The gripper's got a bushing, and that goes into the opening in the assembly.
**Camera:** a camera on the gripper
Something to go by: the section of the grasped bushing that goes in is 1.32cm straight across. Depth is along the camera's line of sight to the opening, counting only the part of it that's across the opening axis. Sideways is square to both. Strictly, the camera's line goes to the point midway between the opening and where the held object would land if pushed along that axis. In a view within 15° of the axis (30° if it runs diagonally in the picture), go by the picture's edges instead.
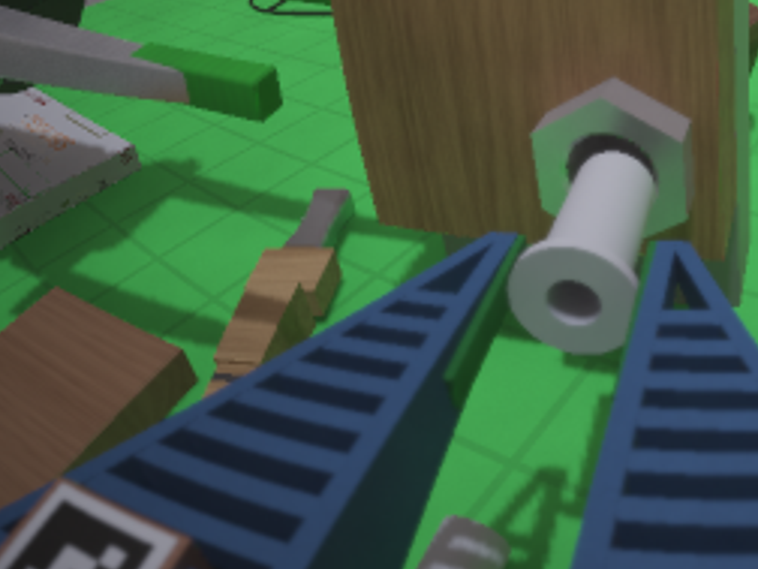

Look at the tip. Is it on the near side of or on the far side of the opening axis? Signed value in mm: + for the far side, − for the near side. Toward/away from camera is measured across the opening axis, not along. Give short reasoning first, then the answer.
Tip at (615, 187), opening at (608, 178)
Gap along the axis ≈ 9.1 mm
Pushed straight in, it lands at (628, 161)
Its miss has a component of 23.7 px to the near side
Scale that way ≈ 4.62 px/mm
Offset = 23.7 / 4.62 = 5.1 mm
So: -5.1
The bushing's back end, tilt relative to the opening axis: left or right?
Right
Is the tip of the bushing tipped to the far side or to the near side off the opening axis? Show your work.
If it were straight, the bushing would be seen about 35° from end-on
It's seen about 30° from end-on
Its back end leans 35 - 30 = 5° to the near side, so its tip points to the far side
So: Far side
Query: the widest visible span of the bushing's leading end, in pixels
79
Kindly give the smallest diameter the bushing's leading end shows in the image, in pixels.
67
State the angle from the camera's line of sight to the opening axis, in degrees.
35
